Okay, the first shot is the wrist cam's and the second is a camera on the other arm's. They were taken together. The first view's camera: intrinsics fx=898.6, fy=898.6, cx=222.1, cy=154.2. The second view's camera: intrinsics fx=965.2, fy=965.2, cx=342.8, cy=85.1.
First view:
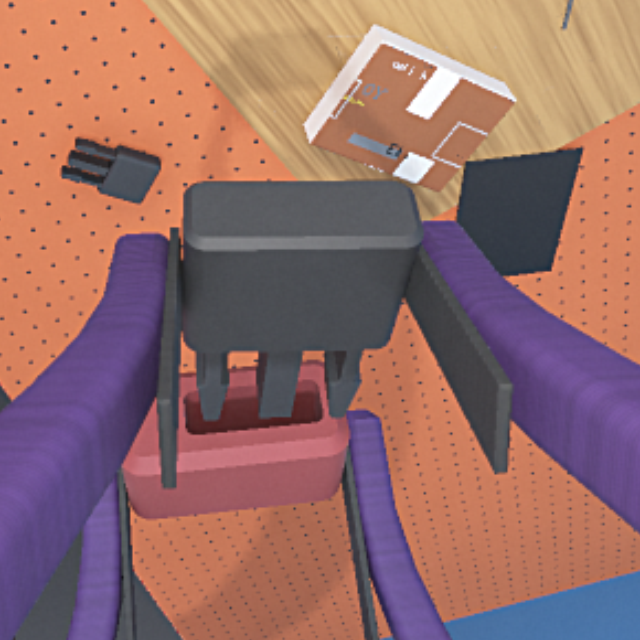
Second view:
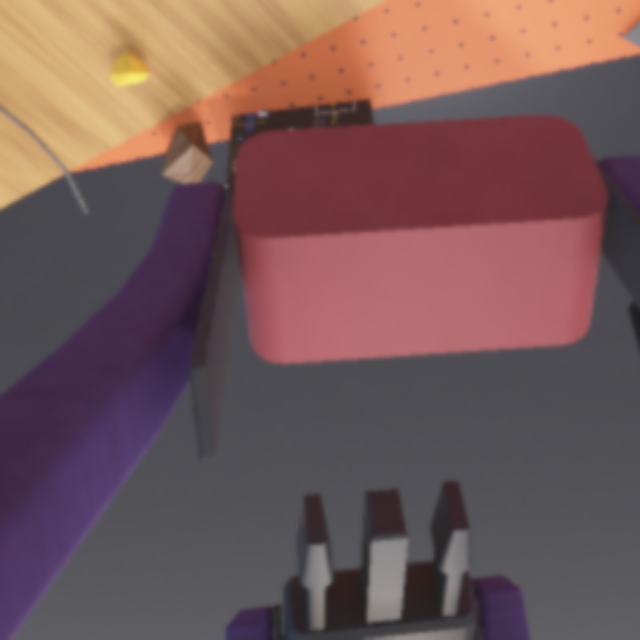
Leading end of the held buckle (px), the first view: [272, 396]
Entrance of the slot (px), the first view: [253, 406]
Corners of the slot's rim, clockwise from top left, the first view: [182, 392], [316, 378], [325, 421], [186, 436]
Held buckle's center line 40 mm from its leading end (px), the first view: [299, 229]
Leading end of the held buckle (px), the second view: [385, 512]
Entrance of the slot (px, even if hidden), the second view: [384, 309]
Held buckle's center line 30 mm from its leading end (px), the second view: [377, 631]
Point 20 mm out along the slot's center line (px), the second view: [386, 411]
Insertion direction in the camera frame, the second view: [-0.04, -0.83, -0.56]
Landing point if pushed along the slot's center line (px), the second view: [382, 385]
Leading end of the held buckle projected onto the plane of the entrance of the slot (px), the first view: [268, 468]
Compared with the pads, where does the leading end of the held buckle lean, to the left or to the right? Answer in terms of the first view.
Left
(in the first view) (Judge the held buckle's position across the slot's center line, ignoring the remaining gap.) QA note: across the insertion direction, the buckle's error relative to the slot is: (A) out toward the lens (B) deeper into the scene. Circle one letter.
A
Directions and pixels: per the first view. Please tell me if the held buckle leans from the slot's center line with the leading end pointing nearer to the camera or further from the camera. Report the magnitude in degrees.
0°
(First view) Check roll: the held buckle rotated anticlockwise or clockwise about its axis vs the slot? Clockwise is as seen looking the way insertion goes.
Clockwise
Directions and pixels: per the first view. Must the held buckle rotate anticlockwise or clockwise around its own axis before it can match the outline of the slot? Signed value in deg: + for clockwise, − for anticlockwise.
-4
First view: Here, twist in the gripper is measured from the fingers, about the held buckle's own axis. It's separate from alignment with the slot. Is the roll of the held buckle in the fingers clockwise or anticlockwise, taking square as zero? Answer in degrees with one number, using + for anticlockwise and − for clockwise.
0
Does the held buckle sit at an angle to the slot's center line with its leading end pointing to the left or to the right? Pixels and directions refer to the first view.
Left
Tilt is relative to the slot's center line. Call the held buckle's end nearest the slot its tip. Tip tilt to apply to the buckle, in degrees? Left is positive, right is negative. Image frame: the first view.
-3°
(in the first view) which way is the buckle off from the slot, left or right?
right
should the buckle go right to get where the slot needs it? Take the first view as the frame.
no
